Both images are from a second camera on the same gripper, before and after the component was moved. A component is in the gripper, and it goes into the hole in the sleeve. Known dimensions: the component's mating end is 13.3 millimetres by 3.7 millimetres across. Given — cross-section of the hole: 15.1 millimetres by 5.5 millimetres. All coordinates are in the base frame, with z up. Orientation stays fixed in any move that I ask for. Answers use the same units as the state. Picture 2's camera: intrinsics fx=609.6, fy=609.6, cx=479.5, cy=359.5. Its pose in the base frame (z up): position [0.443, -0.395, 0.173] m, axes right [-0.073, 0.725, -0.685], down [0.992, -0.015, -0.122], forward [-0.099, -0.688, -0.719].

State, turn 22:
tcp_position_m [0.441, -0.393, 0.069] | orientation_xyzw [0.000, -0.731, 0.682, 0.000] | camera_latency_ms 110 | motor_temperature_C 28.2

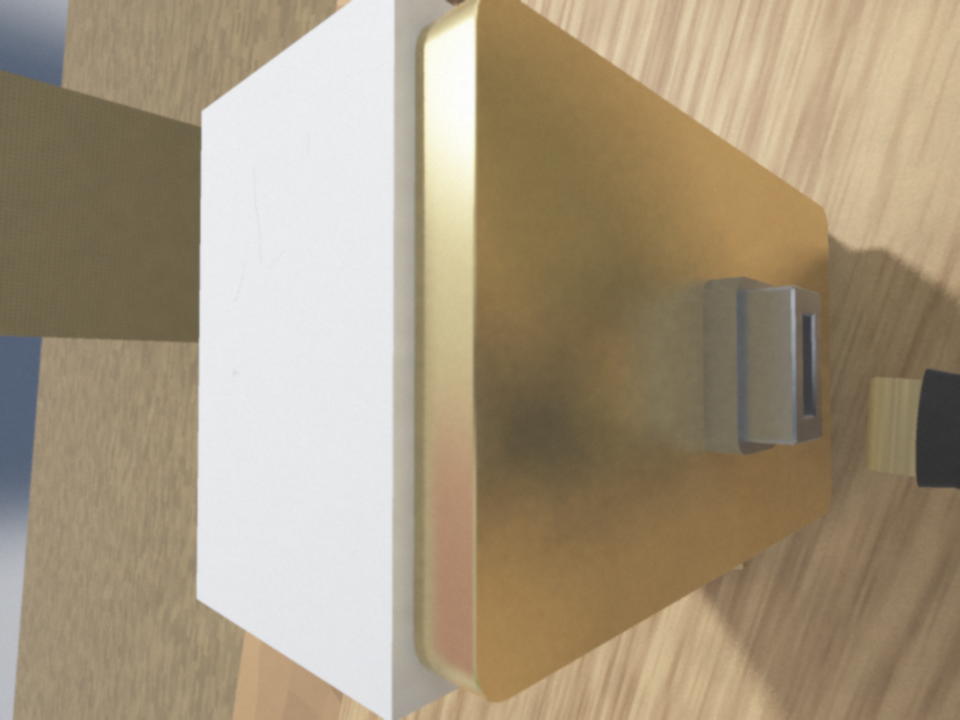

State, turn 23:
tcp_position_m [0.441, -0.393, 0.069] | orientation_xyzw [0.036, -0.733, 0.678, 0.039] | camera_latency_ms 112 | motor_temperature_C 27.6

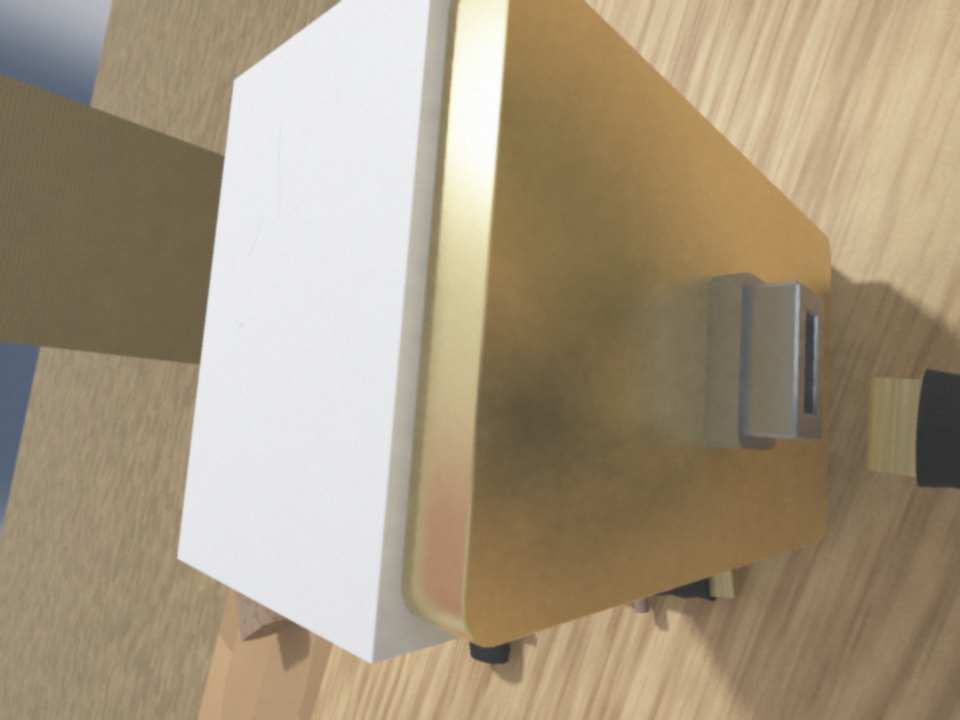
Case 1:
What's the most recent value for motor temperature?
27.6 C

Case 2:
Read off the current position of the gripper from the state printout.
[0.441, -0.393, 0.069]
